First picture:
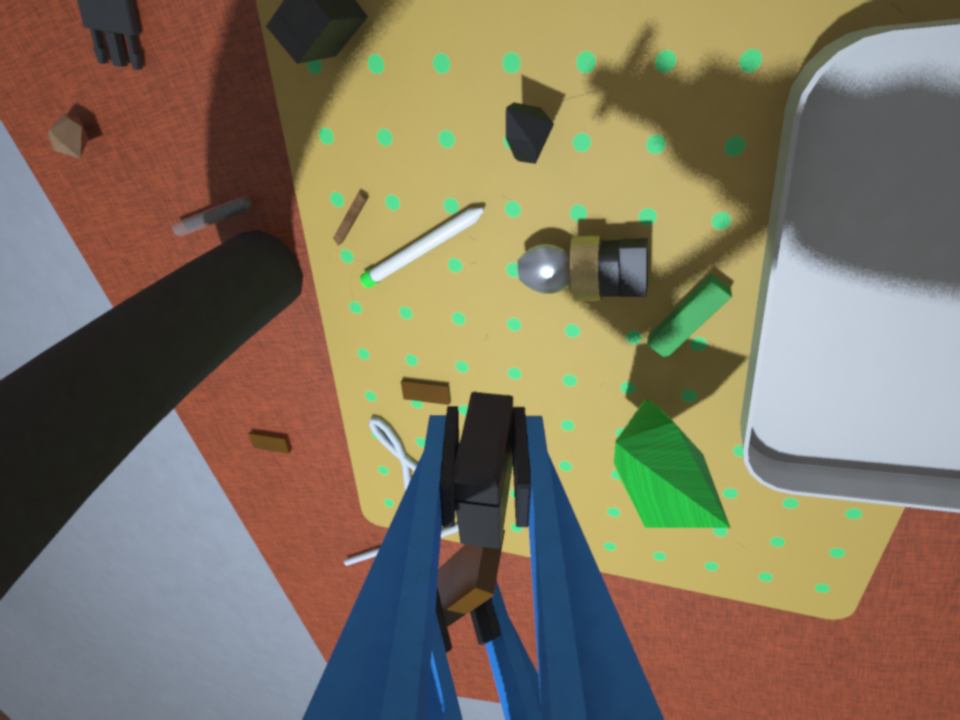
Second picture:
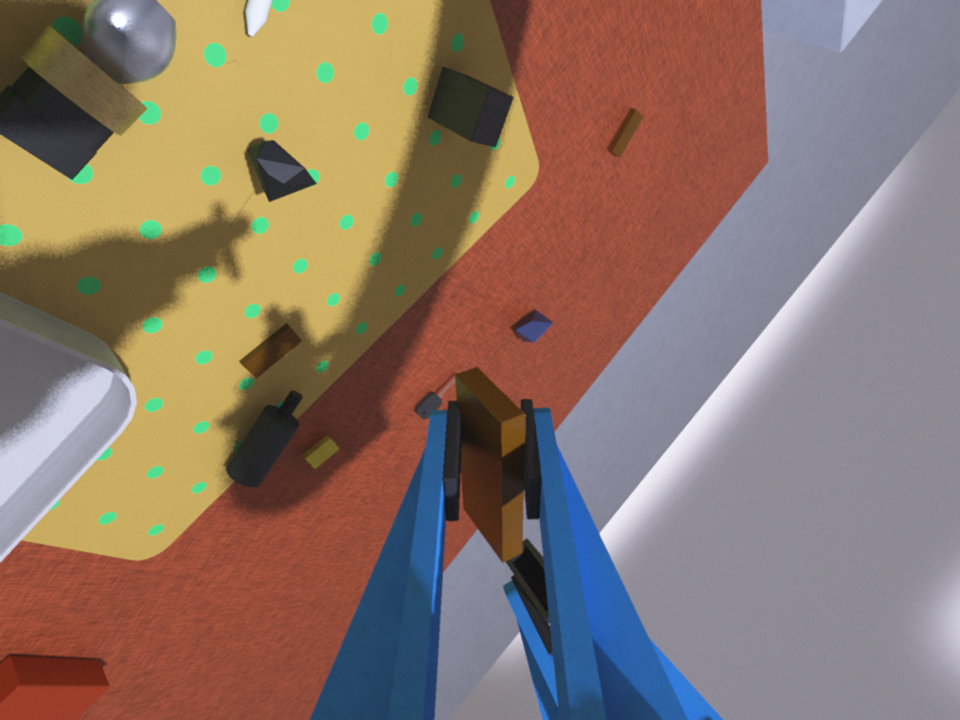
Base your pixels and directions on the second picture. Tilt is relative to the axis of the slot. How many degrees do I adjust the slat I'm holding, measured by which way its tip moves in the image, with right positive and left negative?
22°
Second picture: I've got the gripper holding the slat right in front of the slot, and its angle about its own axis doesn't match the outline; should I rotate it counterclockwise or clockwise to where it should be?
Rotate it 2° clockwise.
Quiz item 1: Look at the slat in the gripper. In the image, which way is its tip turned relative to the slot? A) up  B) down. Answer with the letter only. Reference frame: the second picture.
B
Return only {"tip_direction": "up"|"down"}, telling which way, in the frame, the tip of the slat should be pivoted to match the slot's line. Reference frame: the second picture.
{"tip_direction": "up"}
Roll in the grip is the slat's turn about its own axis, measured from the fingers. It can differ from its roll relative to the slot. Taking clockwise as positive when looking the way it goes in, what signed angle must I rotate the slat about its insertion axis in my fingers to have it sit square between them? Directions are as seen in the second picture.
30°
